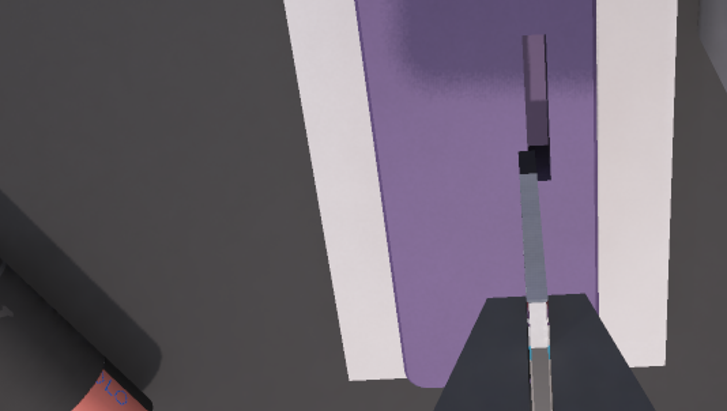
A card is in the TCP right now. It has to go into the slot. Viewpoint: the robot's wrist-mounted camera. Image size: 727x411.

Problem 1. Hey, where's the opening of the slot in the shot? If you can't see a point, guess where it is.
x=537, y=110
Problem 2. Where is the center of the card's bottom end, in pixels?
x=530, y=230
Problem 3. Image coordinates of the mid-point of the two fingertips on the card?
x=537, y=328
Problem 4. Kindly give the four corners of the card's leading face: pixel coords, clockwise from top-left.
x=518, y=150, x=534, y=149, x=541, y=302, x=526, y=303
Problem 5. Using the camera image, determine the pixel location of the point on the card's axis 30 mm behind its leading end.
x=540, y=381
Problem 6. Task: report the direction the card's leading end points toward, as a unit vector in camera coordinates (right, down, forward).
[-0.03, -0.48, 0.88]
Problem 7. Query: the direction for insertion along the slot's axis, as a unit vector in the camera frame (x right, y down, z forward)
[-0.02, -0.48, 0.88]
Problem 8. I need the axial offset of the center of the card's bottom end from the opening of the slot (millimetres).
30.0 mm
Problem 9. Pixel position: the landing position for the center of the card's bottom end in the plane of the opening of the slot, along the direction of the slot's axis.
x=525, y=130
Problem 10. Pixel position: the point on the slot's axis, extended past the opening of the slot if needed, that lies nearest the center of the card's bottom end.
x=544, y=208
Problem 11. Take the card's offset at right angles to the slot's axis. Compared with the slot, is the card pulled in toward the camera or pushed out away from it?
Pushed out
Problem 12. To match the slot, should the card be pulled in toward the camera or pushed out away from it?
Pulled in
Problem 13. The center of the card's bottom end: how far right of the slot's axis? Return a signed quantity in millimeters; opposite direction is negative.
-2.0
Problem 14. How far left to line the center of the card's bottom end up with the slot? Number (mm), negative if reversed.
-2.0
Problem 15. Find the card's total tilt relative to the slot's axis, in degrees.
1 deg
